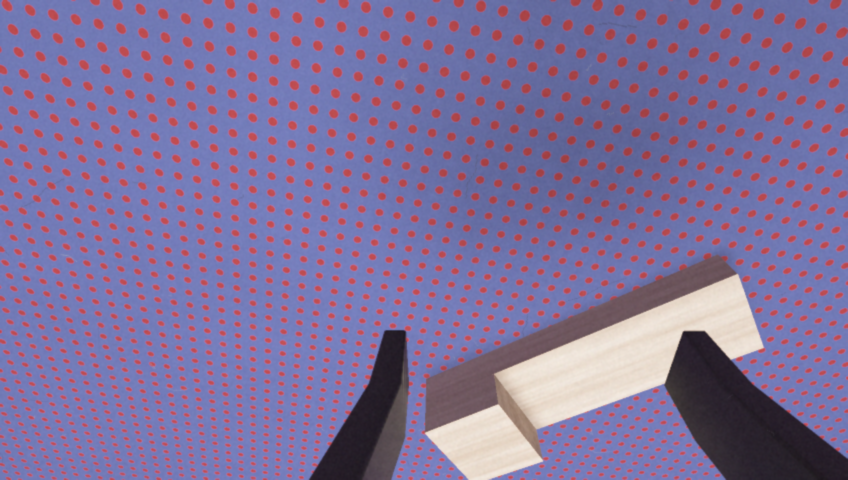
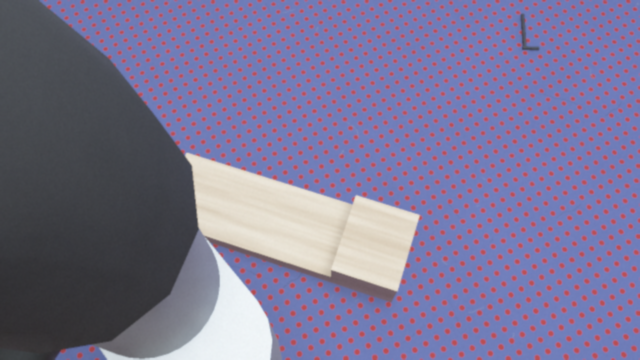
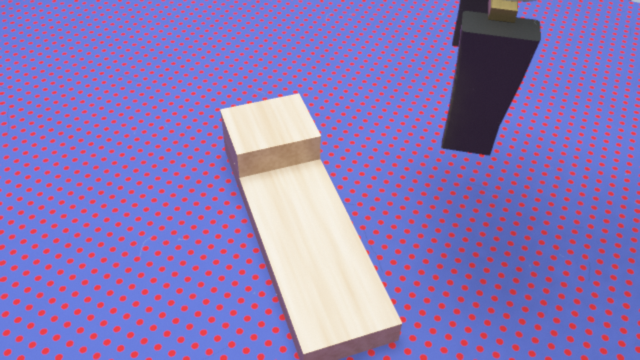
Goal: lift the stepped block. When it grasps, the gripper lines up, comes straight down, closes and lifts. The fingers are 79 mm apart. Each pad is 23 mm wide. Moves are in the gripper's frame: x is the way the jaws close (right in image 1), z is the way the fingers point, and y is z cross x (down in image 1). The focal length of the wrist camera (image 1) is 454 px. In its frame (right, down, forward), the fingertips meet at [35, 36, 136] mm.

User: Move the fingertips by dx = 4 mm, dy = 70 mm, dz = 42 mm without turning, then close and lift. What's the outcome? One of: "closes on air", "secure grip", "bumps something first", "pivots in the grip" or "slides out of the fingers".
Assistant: closes on air

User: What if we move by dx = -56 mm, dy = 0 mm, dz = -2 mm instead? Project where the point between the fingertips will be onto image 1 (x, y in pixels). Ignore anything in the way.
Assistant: [352, 363]

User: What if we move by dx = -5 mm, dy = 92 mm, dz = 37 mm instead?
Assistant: [492, 444]

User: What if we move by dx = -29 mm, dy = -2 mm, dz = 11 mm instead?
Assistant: [443, 330]

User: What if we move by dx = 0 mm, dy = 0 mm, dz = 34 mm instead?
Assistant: [521, 291]

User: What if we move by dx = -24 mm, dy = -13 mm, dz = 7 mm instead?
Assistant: [457, 311]
